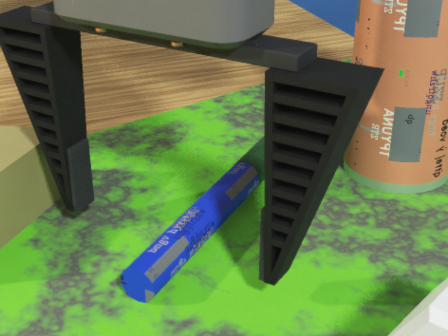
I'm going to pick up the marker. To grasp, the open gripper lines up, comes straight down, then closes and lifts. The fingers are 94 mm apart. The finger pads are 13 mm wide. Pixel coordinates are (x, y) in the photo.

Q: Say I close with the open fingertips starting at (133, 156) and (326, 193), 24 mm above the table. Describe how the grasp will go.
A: The fingers miss it, and close on air.
